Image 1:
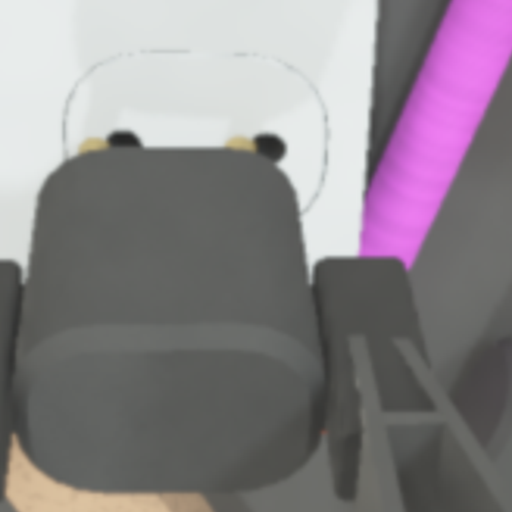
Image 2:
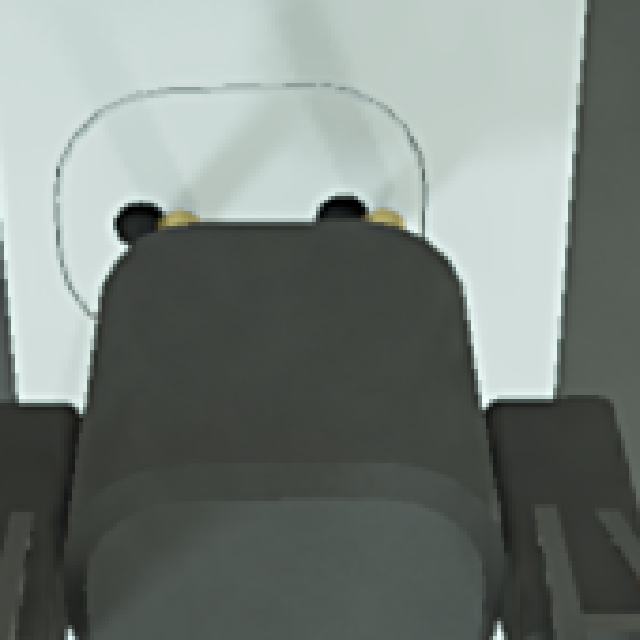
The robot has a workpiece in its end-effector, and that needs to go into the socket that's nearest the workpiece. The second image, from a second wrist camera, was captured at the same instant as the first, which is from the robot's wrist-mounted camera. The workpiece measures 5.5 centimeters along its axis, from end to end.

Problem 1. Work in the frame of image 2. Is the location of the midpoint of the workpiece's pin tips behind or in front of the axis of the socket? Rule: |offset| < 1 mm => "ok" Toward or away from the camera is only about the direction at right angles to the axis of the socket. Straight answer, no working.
ok
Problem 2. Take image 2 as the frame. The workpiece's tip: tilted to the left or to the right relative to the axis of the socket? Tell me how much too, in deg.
3 degrees right
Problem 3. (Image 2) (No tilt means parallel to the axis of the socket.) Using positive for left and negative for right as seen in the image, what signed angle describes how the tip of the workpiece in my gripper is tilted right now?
-3°
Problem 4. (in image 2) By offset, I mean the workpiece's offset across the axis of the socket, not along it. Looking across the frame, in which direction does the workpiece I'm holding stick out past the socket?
To the right.
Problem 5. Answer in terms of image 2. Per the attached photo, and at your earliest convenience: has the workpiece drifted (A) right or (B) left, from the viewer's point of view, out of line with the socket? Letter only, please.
A
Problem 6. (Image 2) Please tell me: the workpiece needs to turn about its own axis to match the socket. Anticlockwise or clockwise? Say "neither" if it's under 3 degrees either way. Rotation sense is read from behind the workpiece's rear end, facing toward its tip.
neither
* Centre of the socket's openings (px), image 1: [195, 147]
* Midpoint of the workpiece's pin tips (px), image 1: [166, 148]
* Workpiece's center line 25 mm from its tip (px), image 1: [167, 256]
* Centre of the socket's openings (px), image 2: [242, 221]
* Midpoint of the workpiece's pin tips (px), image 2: [281, 226]
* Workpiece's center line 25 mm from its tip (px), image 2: [283, 373]
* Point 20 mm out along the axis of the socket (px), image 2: [252, 333]
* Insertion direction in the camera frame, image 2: [-0.08, -0.55, 0.83]
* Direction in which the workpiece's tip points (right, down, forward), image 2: [-0.02, -0.56, 0.83]
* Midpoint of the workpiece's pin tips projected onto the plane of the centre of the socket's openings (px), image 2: [281, 222]
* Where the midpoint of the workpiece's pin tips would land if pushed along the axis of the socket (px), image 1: [167, 145]
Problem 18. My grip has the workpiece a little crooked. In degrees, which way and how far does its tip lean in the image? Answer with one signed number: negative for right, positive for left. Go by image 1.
3°
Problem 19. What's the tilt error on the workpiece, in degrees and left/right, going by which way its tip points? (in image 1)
3° left
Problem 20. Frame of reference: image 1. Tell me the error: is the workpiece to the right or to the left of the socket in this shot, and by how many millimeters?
To the left, 3.7 millimeters
